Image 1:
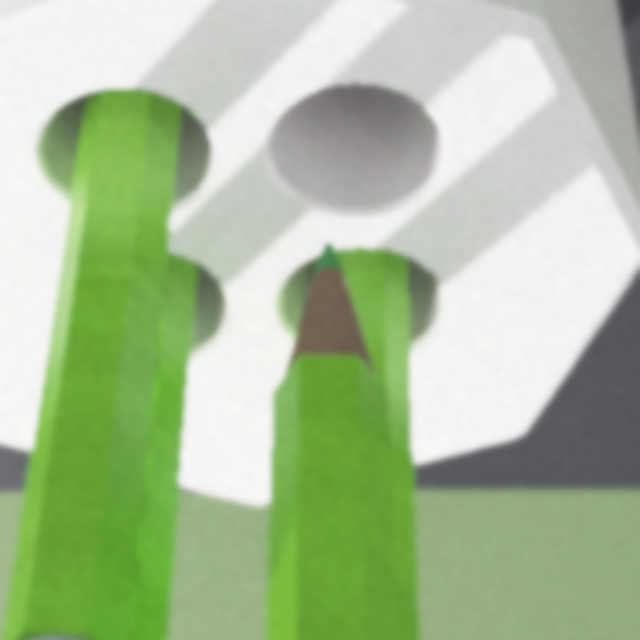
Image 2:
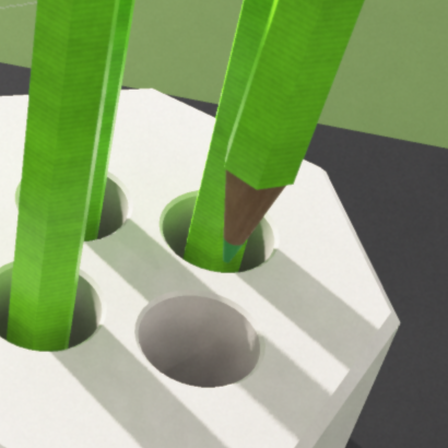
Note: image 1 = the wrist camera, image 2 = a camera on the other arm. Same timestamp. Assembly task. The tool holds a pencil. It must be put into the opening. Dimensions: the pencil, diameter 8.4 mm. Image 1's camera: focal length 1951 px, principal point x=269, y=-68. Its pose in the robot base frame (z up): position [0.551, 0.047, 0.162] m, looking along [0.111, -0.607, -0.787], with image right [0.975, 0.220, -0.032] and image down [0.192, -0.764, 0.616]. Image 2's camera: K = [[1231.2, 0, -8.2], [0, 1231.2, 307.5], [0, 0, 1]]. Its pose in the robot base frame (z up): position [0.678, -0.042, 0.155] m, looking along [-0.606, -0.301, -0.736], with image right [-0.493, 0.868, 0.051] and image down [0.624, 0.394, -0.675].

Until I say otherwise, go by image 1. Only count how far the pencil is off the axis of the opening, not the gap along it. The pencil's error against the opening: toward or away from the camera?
Toward
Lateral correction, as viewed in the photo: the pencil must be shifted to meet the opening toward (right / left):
Right
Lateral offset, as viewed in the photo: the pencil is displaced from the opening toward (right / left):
Left
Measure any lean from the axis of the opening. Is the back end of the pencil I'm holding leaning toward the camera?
Yes.
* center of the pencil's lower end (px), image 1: x=328, y=245
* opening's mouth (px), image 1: x=356, y=152
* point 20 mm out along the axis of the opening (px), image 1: x=357, y=340
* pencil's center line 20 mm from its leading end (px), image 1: x=330, y=448
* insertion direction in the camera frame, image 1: [0.03, -0.62, 0.79]
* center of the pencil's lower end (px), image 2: x=226, y=260
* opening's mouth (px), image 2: x=199, y=337
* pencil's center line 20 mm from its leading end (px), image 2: x=274, y=124
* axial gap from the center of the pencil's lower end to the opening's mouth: 11.1 mm
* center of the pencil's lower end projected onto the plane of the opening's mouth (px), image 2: x=208, y=325
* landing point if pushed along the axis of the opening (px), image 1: x=329, y=145
